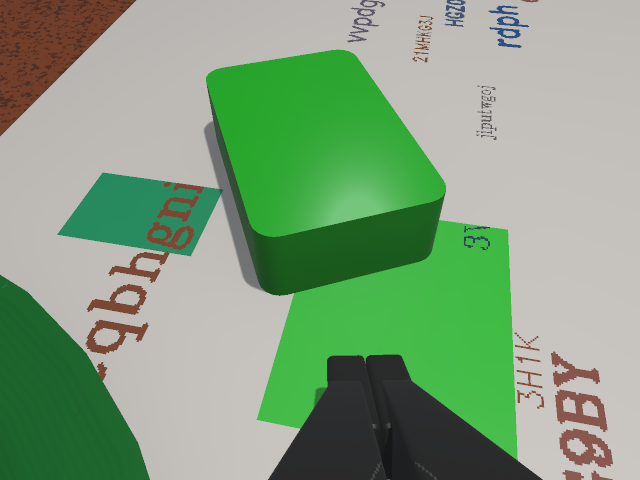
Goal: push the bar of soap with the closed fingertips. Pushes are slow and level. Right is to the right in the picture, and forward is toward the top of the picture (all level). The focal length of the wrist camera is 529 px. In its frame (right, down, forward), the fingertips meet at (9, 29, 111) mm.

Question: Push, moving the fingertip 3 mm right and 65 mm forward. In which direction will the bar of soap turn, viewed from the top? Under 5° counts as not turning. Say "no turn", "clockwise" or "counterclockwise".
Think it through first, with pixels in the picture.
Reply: The push goes from (364, 376) to (363, 172).
In the picture, it goes mostly up.
The center of mass is at (312, 156).
The push's line passes right of the center of mass.
Pushing up, right of the center of mass, turns it counterclockwise.
Answer: counterclockwise
